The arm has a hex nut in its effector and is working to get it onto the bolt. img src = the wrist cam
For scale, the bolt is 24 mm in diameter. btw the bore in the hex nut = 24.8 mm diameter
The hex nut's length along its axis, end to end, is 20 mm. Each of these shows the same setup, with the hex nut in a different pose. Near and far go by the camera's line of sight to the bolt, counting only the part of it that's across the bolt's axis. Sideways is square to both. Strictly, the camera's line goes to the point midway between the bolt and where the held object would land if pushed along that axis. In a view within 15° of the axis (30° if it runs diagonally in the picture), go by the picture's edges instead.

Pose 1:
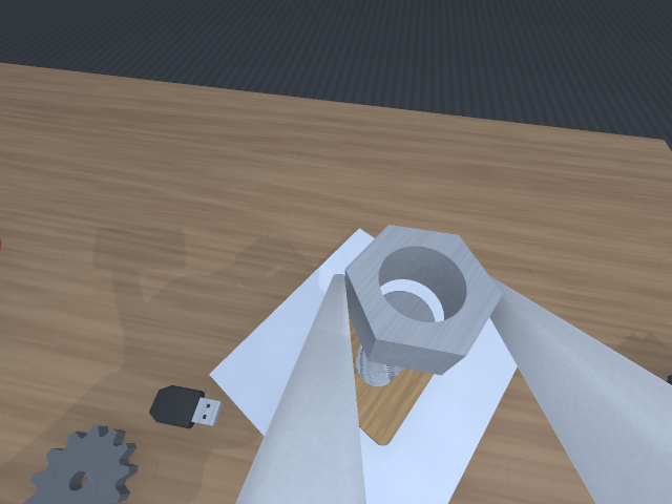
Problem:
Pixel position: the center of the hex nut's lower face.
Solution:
(407,310)
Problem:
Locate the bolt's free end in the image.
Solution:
(403,318)

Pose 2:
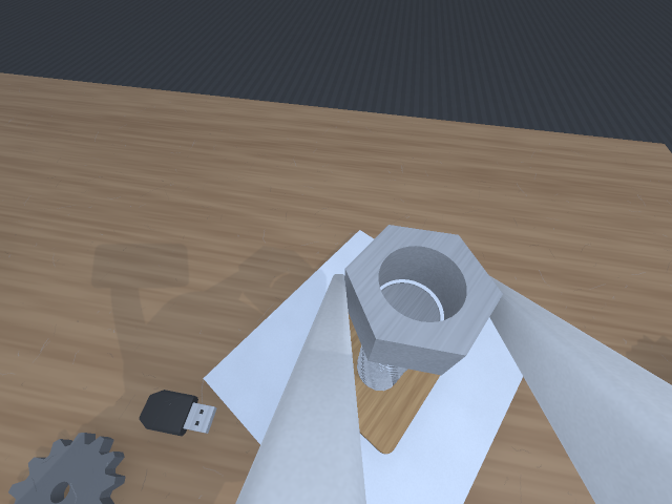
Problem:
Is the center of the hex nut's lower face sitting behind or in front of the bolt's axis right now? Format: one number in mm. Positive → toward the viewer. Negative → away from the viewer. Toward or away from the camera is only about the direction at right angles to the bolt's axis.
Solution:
0.1
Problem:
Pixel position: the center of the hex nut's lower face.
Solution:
(407,310)
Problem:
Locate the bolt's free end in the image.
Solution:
(406,311)
